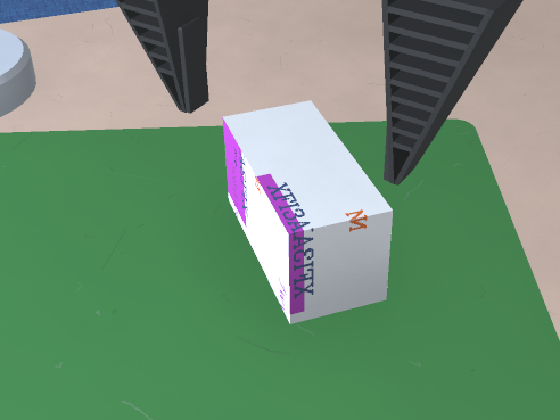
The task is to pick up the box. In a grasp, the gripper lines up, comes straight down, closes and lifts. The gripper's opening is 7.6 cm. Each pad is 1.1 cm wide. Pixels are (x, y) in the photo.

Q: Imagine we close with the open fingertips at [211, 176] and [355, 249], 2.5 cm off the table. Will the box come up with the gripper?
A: No.
